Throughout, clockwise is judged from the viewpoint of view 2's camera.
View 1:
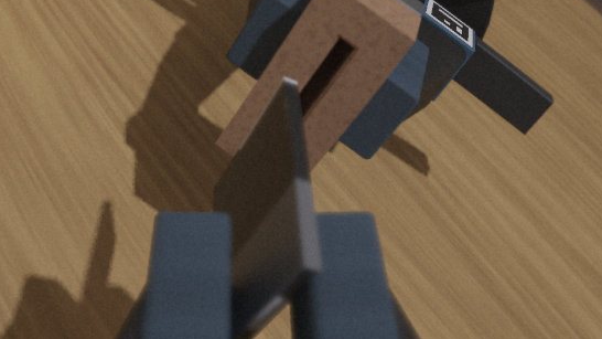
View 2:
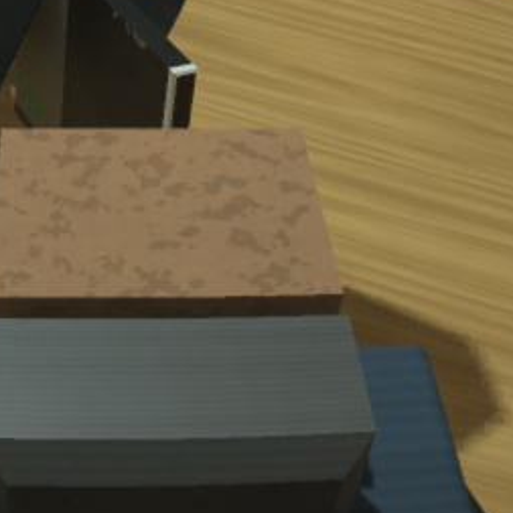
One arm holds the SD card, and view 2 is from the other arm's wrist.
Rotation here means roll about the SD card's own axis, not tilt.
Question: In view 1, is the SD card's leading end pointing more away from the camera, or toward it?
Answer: Away

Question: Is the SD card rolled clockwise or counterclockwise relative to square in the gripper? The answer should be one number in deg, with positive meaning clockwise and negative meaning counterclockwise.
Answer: -23.9
